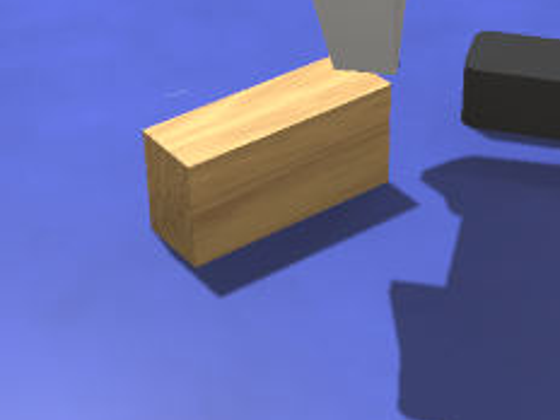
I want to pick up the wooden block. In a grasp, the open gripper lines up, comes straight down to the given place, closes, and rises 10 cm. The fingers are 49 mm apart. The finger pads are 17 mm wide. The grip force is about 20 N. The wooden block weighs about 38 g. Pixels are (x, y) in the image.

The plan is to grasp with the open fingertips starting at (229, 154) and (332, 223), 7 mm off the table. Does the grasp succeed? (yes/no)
yes
